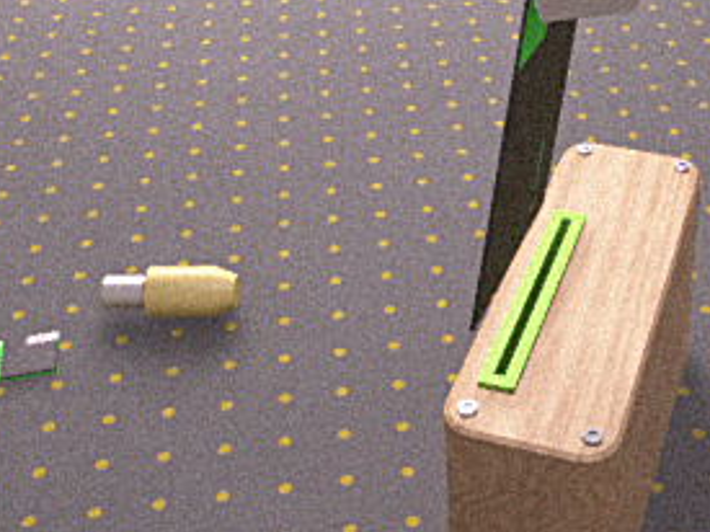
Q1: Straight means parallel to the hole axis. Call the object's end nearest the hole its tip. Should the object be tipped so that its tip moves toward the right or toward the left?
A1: Its tip should move toward the right.
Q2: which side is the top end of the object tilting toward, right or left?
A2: right
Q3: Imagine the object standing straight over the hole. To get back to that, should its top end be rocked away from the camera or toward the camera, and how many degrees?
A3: Toward the camera, 7 degrees.
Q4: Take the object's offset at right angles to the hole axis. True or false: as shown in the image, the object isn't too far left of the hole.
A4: False
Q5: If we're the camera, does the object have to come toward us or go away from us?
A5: away from us
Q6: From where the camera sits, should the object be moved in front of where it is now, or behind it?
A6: behind
